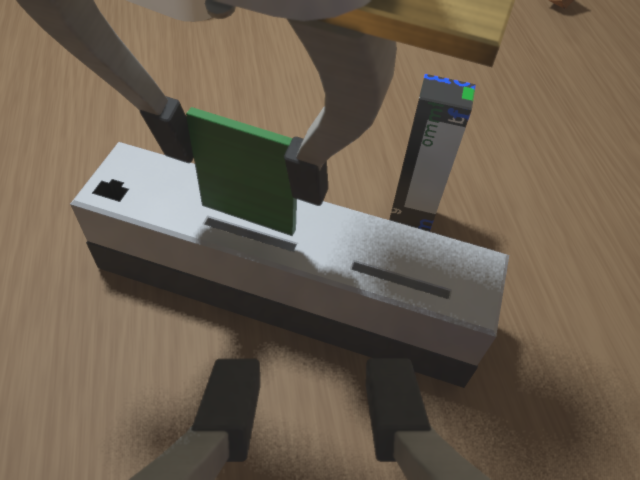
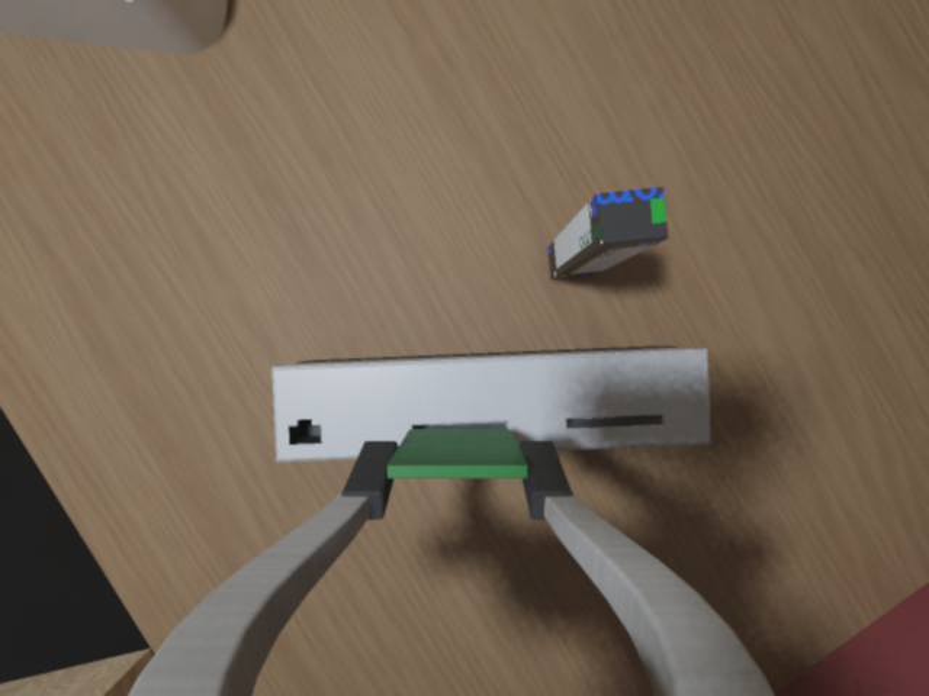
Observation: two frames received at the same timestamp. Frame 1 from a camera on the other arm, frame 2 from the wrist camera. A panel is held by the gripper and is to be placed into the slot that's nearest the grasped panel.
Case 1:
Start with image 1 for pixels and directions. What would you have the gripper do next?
Twist the panel 2° anticlockwise, as seen from its tail end. Then guide it straight in.
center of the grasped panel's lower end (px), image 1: (248, 217)
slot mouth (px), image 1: (250, 233)
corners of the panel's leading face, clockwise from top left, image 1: (206, 199), (296, 230), (292, 236), (202, 206)
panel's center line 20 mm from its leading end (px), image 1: (245, 180)
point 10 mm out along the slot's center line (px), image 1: (248, 216)
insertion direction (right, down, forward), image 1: [-0.06, 0.59, 0.80]
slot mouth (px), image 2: (459, 428)
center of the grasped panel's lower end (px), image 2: (459, 434)
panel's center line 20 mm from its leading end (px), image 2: (458, 448)
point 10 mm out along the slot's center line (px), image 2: (459, 434)
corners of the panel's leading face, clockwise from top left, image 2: (409, 429), (509, 429), (509, 438), (409, 438)
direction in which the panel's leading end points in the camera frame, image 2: [0.00, -0.02, 1.00]
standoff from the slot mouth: 9 mm
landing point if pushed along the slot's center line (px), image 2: (459, 428)
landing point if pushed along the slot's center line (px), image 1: (249, 233)
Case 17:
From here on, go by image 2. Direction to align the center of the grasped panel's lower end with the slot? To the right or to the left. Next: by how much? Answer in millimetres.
0 mm
